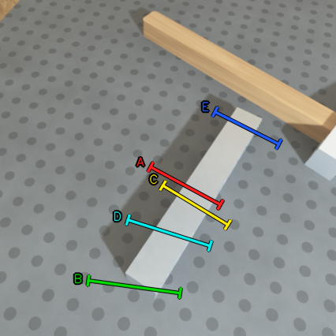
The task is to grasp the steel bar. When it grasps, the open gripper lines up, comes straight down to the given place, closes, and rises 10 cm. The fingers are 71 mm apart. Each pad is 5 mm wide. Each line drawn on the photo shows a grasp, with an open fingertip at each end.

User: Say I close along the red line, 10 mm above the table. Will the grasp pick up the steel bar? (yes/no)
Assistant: yes
